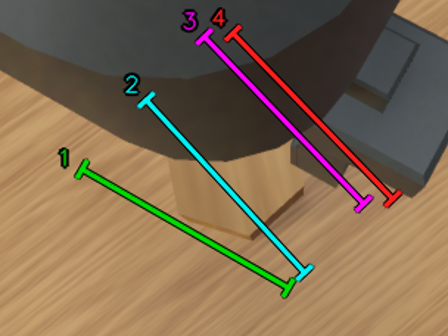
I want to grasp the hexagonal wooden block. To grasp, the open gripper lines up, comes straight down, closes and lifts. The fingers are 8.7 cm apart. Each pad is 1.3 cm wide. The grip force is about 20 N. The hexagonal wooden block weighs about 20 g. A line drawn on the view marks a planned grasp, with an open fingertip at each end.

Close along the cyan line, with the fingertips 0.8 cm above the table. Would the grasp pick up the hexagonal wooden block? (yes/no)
yes
